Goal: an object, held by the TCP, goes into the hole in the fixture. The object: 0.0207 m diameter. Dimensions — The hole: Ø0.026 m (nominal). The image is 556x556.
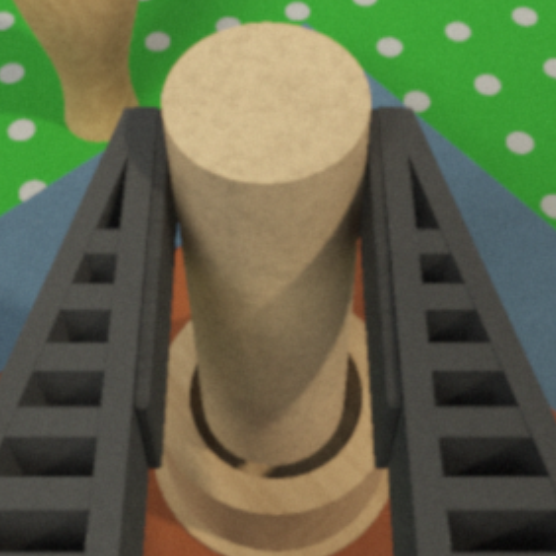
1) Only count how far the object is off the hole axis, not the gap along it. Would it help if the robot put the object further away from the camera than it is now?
Yes
